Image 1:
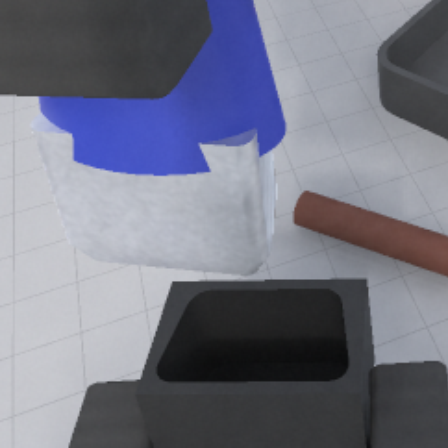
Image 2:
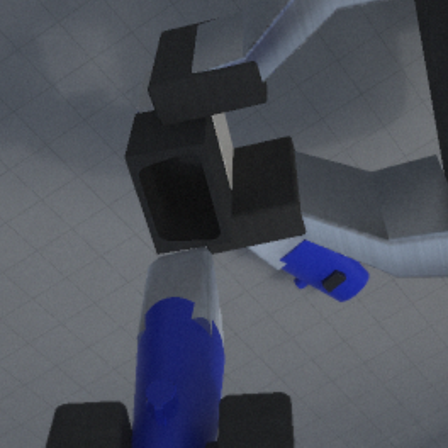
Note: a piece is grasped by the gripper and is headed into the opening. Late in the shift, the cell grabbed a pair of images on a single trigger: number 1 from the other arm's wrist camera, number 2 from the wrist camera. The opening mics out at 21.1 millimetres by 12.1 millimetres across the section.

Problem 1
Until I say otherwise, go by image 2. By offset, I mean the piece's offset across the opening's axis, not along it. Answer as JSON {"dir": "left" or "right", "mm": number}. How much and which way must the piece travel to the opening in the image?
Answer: {"dir": "left", "mm": 3}
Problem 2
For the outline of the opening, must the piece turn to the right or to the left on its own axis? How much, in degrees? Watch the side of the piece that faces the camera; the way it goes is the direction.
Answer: 5.9° left
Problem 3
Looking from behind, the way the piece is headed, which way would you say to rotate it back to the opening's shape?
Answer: Counterclockwise.
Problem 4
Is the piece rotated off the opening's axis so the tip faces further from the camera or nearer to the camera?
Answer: Further
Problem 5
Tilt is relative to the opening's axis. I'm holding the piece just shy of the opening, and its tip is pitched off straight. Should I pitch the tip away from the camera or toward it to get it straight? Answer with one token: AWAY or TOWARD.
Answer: TOWARD
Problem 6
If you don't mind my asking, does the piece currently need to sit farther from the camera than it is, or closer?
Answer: closer
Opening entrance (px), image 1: (258, 332)
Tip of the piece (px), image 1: (187, 231)
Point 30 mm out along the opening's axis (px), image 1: (215, 123)
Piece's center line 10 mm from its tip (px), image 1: (171, 156)
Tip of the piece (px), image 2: (187, 287)
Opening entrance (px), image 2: (179, 201)
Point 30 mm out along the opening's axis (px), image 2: (164, 329)
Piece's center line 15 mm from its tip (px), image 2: (181, 359)
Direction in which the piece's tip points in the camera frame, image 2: [-0.04, -0.41, 0.91]
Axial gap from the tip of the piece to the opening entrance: 18 mm
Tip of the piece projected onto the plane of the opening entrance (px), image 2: (193, 218)
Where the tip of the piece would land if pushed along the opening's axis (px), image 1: (215, 345)
